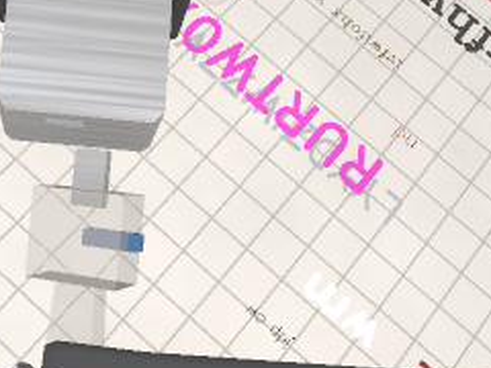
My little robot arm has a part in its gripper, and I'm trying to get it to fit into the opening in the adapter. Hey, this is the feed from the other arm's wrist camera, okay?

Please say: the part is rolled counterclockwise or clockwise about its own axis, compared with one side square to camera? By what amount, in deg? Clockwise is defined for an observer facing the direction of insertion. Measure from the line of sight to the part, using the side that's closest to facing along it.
Unclear from this view: somewhere between 2° counterclockwise and 30° counterclockwise. A closer look or another angle would help.
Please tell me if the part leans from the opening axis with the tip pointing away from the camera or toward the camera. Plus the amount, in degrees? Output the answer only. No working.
toward, 15°
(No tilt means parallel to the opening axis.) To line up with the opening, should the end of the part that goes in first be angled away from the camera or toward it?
away
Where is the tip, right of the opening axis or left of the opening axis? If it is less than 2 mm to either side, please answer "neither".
right
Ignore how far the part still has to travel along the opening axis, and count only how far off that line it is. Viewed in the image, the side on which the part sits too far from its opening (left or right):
Right
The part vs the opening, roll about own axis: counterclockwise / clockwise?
counterclockwise
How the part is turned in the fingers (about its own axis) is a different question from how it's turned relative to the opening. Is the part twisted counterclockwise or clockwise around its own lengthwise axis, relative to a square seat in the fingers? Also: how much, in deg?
Unclear from this view: somewhere between 4° counterclockwise and 33° counterclockwise. I'd look again from closer, or from another side.
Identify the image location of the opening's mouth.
(64, 122)
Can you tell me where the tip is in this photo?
(93, 149)
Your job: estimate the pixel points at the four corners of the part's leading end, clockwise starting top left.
(75, 147), (107, 150), (111, 151), (80, 148)
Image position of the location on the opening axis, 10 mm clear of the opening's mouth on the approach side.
(59, 174)
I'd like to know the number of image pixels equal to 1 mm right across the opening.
5.4
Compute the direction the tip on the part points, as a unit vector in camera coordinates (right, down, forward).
[0.09, -1.00, -0.01]
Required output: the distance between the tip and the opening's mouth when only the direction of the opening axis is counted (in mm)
4.6 mm
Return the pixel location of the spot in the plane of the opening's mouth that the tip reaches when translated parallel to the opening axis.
(95, 125)
